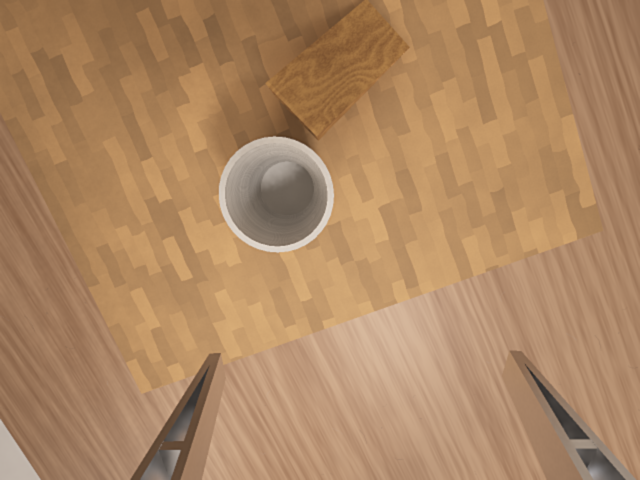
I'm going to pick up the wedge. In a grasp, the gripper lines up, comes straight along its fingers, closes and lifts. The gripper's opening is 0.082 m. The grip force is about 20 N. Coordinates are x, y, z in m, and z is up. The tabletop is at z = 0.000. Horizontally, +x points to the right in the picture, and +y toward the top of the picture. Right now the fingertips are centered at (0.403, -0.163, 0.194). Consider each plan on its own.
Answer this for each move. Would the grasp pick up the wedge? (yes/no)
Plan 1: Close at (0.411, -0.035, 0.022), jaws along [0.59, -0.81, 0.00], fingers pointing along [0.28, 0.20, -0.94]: yes
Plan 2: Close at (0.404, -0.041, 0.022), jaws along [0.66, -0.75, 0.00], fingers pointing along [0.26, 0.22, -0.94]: yes
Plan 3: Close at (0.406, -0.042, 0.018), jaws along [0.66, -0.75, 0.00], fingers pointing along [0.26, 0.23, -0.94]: yes
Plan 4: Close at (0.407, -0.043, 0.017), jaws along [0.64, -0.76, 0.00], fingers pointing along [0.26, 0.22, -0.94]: yes
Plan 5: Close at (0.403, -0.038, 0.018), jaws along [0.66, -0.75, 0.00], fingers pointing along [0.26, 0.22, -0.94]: yes
